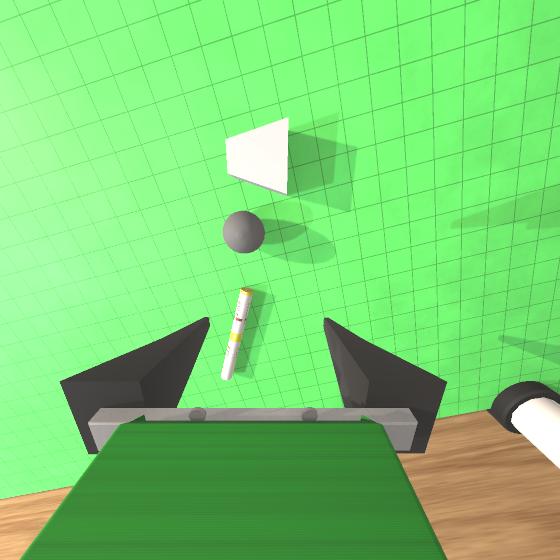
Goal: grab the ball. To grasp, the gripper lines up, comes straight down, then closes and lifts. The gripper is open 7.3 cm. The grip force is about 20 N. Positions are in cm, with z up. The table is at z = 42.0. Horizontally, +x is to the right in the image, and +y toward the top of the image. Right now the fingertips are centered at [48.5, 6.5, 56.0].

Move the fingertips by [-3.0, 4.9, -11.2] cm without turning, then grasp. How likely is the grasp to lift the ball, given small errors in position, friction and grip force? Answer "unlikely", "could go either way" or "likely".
likely

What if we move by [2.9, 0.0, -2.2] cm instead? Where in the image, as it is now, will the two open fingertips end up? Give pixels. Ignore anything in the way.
[258, 306] and [357, 306]

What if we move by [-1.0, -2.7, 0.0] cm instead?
[199, 356] and [306, 356]

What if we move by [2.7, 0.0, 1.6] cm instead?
[247, 335] and [375, 335]

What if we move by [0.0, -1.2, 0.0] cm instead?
[211, 337] and [322, 337]
